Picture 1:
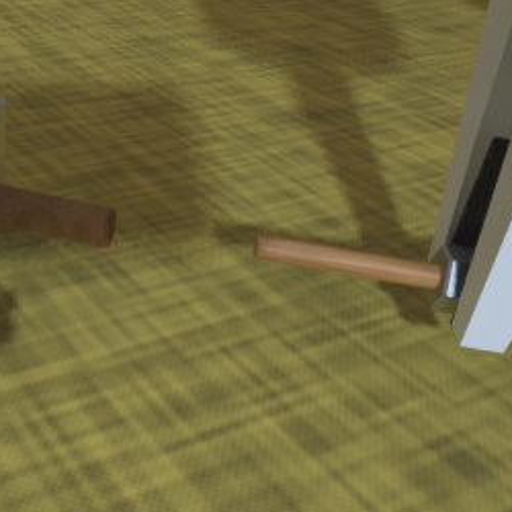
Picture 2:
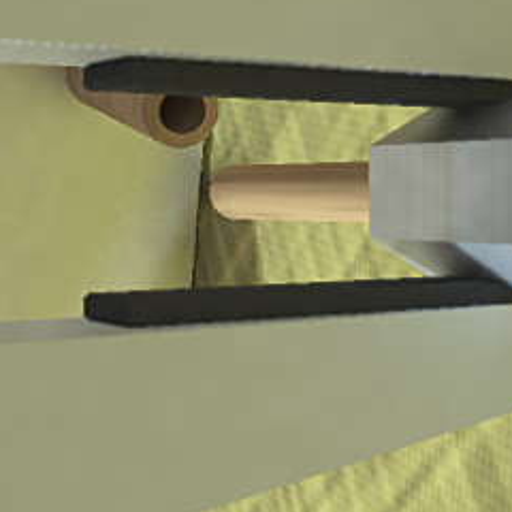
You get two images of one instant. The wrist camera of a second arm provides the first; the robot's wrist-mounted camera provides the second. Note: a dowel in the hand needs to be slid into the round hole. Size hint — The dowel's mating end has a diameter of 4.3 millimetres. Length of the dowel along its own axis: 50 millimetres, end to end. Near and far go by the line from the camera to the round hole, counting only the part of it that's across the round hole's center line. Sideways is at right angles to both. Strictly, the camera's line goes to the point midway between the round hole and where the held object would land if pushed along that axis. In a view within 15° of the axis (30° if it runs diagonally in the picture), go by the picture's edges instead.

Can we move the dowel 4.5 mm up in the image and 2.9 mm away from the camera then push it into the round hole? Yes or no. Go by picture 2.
No. Swing the dowel's back end 12 degrees down in the image, pivoting on its leading end. Then make that move, and guide it straight in.
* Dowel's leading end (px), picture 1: [255, 245]
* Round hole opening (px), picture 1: [111, 228]
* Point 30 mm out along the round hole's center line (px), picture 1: [277, 265]
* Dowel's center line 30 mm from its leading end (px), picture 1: [436, 276]
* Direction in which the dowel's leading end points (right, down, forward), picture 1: [-0.98, -0.17, 0.09]
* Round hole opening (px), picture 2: [182, 111]
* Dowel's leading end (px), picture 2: [233, 191]
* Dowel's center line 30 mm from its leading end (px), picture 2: [433, 191]
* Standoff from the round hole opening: 26.0 mm
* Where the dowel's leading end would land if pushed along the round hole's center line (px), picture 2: [133, 138]
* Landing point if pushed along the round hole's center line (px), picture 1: [108, 214]
